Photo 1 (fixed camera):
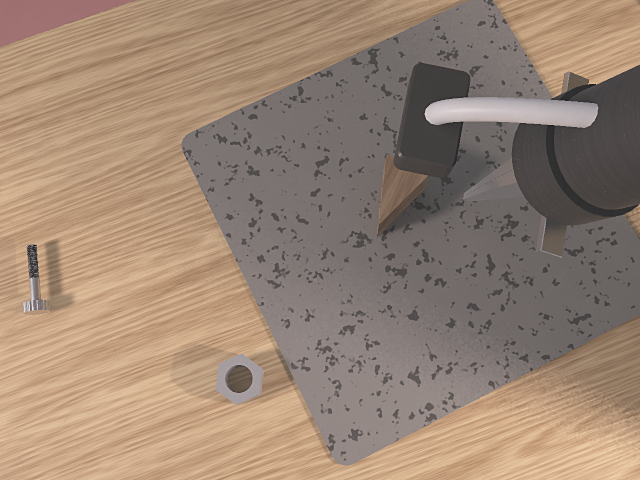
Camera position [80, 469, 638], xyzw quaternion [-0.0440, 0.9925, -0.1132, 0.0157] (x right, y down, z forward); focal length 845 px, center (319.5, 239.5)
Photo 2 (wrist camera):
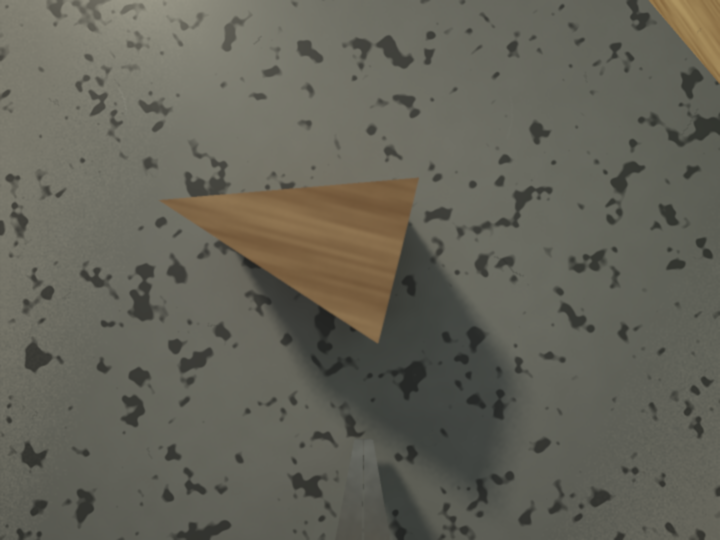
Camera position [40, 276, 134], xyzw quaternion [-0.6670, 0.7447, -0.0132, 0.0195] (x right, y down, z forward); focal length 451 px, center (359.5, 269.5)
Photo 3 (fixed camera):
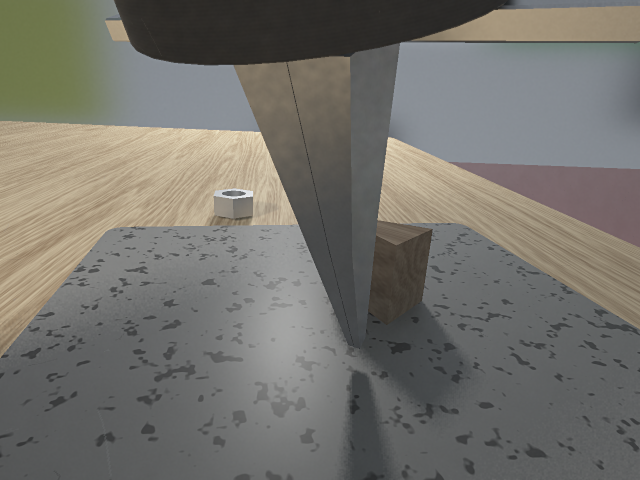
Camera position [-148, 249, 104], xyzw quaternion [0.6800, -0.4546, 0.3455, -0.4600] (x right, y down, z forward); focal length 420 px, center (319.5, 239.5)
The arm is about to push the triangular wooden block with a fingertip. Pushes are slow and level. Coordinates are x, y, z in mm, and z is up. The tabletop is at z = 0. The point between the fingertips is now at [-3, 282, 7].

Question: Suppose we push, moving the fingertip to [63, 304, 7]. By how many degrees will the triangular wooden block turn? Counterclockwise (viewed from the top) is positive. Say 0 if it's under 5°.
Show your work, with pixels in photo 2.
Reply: The push goes from [363, 444] to [261, 218].
In photo 2, it goes mostly up.
The center of mass is at [326, 248]. Projected to the push's height, it's at [330, 253].
The push's line passes left of the center of mass.
Pushing up, left of the center of mass, turns it clockwise.
Answer: -21

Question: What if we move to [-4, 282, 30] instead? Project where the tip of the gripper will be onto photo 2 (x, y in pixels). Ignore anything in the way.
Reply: [363, 483]

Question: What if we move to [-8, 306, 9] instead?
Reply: [277, 475]
